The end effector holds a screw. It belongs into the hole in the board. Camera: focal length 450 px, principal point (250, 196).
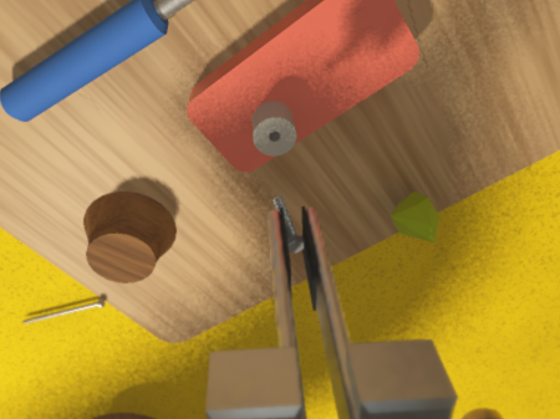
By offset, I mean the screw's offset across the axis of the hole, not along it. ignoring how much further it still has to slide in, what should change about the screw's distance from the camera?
make it closer
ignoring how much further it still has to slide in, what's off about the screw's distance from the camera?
it's too far
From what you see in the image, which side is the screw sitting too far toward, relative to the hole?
The left
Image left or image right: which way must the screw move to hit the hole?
Image right
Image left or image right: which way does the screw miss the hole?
Image left
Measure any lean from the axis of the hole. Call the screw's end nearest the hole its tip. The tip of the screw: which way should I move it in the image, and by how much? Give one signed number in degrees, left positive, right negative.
-10°
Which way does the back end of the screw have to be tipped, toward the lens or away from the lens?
Toward the lens
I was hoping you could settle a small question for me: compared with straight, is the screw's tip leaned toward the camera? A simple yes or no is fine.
Yes
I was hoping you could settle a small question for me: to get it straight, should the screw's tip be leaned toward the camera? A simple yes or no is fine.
No
